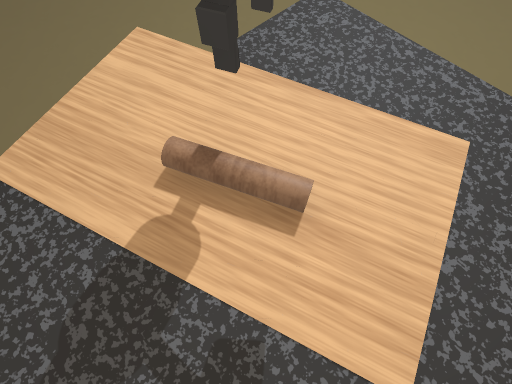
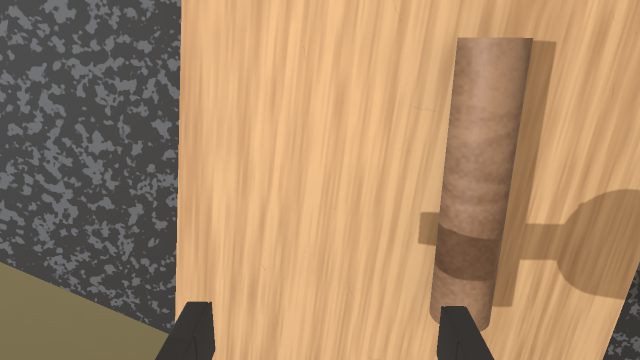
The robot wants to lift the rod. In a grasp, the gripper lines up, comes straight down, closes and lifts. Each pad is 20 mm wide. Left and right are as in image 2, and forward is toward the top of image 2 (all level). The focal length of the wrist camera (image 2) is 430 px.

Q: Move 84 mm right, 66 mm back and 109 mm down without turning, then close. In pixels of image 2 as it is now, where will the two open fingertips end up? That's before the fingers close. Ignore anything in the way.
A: (398, 310) and (522, 312)

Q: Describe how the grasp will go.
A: It's held firmly, and lifts cleanly.

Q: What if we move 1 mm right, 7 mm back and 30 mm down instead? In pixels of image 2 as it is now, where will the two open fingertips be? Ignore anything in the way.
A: (235, 297) and (422, 300)

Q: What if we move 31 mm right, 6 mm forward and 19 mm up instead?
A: (297, 349) and (560, 355)

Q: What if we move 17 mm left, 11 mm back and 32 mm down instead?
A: (196, 299) and (378, 303)
